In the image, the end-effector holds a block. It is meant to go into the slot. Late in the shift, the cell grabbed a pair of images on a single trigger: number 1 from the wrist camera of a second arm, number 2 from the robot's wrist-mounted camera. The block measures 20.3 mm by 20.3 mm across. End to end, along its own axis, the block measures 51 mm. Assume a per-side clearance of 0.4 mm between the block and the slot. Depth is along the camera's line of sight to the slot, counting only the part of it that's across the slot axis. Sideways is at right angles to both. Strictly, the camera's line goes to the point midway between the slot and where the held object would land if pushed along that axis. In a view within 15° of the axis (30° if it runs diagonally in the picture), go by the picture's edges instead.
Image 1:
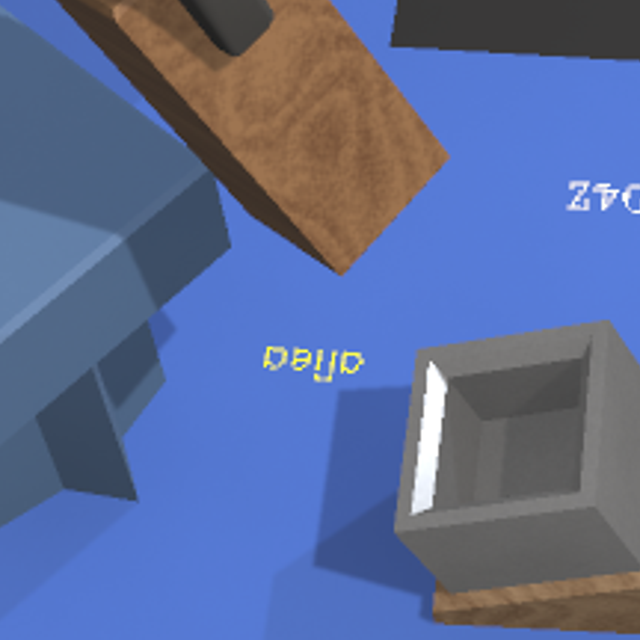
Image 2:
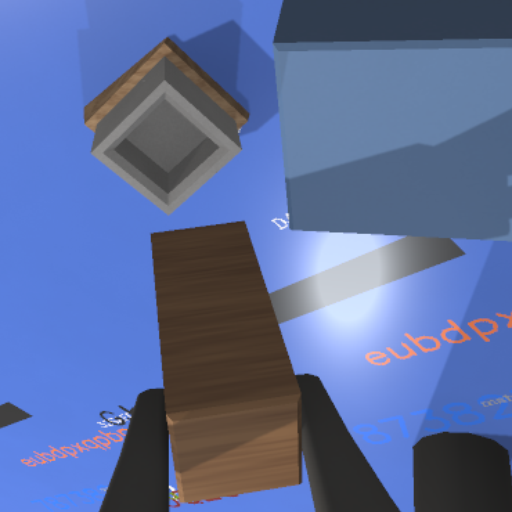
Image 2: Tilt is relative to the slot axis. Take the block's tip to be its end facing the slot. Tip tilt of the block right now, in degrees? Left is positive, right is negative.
+4°

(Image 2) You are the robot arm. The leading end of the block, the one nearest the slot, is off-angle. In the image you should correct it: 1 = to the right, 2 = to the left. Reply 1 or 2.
1

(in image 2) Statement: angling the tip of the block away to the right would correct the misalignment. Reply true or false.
true

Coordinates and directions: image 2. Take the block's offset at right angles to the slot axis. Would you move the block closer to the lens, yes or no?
Yes

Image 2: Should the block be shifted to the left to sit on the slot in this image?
Yes

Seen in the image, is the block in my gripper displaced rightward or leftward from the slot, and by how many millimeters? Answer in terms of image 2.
Rightward, 7 mm

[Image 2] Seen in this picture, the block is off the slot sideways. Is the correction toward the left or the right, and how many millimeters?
Toward the left, 7 mm
